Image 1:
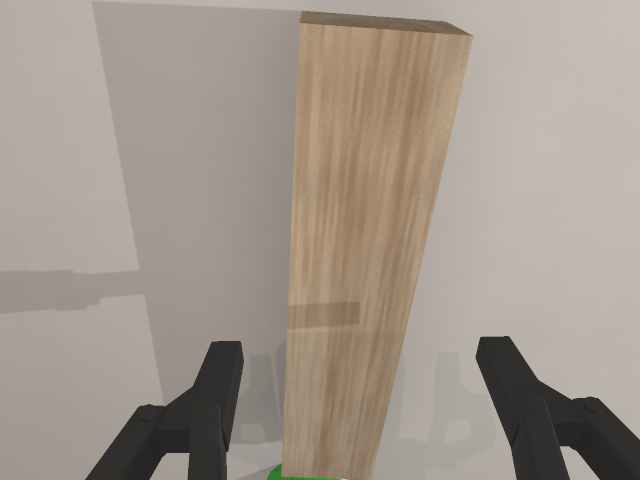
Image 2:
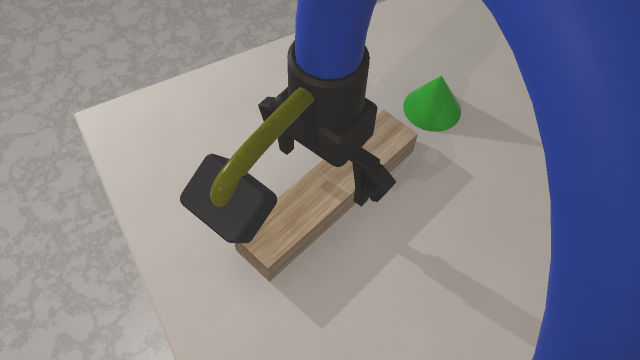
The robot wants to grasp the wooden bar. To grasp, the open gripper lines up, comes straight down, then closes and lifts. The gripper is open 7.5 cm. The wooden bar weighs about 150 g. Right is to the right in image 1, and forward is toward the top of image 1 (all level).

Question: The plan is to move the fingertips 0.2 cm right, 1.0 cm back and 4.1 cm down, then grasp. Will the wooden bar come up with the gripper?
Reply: Yes

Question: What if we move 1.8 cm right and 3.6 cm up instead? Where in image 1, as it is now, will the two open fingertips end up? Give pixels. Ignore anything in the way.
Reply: (296, 457) and (593, 452)

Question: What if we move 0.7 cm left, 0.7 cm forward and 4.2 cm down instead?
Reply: (238, 259) and (430, 256)

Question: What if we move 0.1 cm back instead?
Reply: (242, 354) and (476, 350)

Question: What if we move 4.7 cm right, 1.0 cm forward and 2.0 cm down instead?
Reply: (383, 287) and (600, 283)

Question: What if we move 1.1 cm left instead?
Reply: (209, 352) and (444, 348)

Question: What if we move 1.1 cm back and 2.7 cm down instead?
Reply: (254, 321) and (450, 318)
